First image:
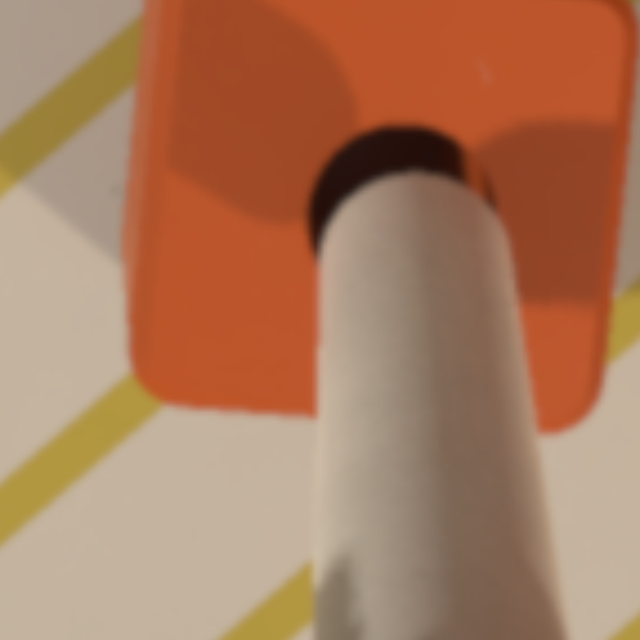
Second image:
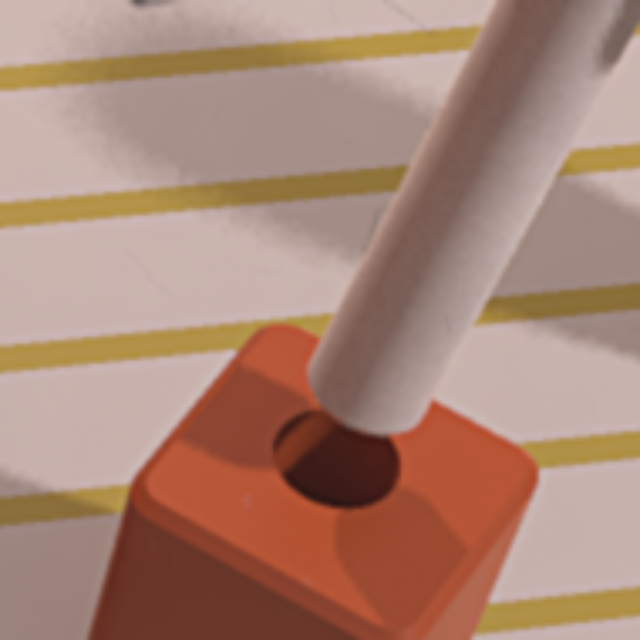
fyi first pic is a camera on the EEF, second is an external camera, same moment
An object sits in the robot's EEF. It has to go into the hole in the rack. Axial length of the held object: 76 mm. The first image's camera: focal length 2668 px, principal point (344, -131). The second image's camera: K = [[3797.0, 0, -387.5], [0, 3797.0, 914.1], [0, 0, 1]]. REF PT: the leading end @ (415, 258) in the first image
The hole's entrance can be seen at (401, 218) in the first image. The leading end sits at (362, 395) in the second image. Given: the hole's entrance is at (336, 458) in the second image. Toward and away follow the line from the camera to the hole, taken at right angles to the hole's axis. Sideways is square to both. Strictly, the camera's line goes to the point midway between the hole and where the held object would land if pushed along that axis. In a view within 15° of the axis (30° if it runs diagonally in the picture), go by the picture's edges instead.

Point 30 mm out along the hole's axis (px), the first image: (455, 303)
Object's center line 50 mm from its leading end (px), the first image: (438, 609)
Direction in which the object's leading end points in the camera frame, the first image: [0.00, -0.24, 0.97]
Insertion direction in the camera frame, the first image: [-0.10, -0.06, 0.99]
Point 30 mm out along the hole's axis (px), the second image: (400, 277)
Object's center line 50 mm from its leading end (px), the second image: (552, 38)
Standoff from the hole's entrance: 10 mm
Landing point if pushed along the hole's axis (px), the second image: (342, 452)
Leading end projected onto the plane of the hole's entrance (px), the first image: (399, 233)
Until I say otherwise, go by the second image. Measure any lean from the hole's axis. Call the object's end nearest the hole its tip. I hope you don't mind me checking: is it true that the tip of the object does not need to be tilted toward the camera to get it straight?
Yes
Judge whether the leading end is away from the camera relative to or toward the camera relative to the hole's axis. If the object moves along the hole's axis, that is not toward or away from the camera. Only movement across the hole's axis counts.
Away
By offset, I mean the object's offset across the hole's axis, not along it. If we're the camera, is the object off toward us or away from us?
away from us
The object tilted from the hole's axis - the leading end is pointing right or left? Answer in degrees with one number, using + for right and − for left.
-7
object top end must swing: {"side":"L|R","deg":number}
{"side":"L","deg":7}
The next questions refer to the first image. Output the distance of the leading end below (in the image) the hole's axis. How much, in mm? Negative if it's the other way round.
1
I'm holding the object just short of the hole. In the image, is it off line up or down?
down
